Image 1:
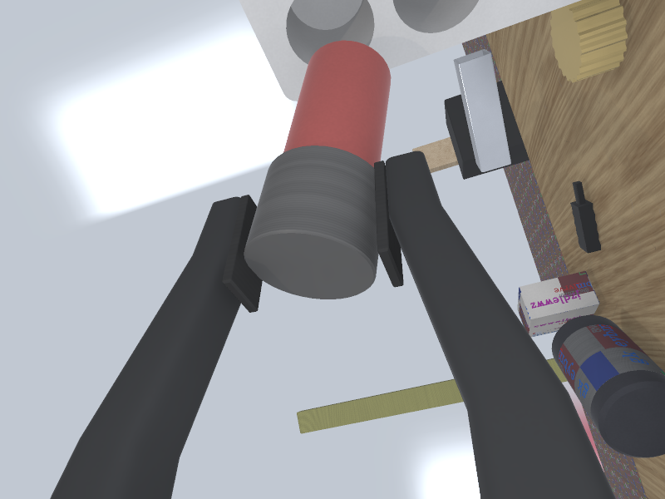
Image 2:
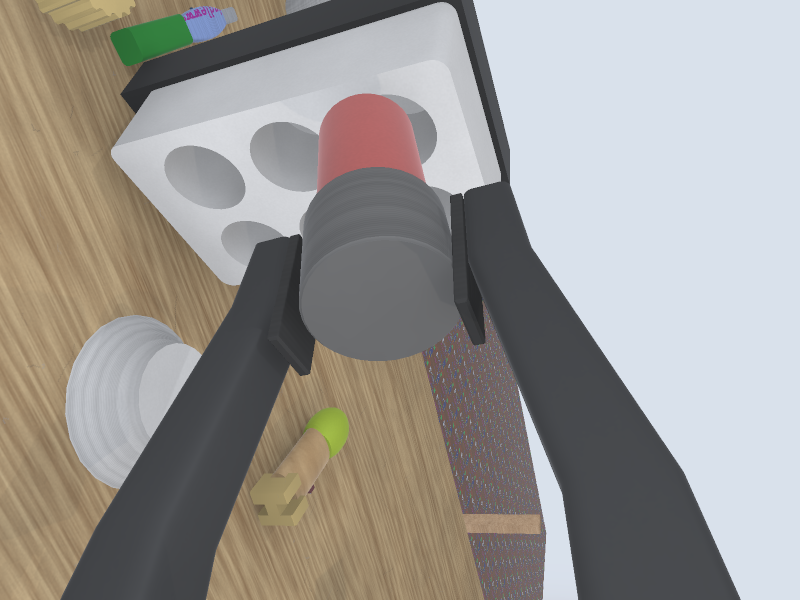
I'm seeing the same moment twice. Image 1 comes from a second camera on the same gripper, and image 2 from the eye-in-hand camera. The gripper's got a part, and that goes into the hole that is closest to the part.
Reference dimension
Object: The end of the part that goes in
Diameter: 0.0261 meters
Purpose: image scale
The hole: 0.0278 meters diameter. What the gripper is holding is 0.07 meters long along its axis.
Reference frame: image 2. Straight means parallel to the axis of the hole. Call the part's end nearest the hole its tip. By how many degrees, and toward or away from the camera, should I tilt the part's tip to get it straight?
13 degrees, toward the camera.
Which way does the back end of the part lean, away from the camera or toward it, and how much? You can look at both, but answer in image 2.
Toward the camera, 13 degrees.
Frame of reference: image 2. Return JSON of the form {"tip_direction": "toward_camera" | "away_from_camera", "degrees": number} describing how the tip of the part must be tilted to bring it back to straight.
{"tip_direction": "toward_camera", "degrees": 13}
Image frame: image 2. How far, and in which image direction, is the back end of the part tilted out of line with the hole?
9° to the right
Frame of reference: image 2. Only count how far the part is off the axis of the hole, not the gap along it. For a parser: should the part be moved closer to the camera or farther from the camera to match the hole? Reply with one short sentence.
It should be moved farther from the camera.
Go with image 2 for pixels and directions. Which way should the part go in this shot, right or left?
It should go right.
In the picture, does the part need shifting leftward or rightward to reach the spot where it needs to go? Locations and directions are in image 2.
It needs shifting rightward.
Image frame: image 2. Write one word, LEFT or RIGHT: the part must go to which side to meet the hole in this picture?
RIGHT
